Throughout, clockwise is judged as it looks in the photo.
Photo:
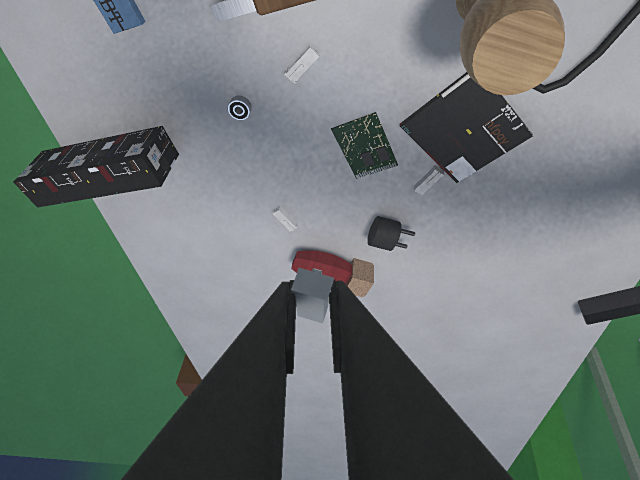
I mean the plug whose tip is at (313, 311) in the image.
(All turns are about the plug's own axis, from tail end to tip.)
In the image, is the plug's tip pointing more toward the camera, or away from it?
Away
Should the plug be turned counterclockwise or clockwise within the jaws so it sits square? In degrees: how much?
Counterclockwise, 18 degrees
